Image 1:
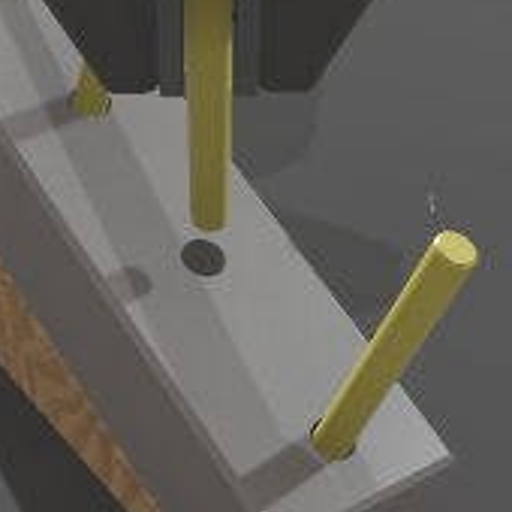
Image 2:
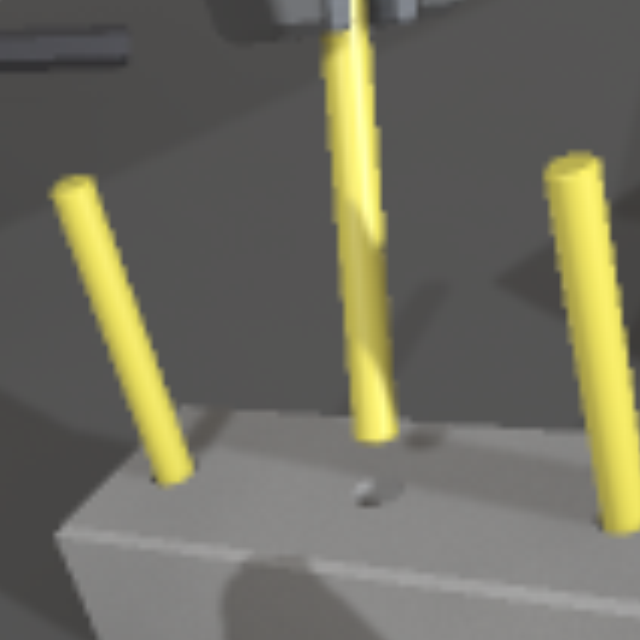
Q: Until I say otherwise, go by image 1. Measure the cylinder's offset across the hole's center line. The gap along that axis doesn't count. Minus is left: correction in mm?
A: 1.2 mm
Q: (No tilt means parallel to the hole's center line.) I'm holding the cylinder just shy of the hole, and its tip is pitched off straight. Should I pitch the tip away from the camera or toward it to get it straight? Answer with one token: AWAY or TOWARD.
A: TOWARD
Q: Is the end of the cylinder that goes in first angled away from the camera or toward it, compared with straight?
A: away
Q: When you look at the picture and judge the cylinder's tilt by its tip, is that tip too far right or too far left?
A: The tip is too far right.
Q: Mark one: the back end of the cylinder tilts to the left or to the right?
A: left
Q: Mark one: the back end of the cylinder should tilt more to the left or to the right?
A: right
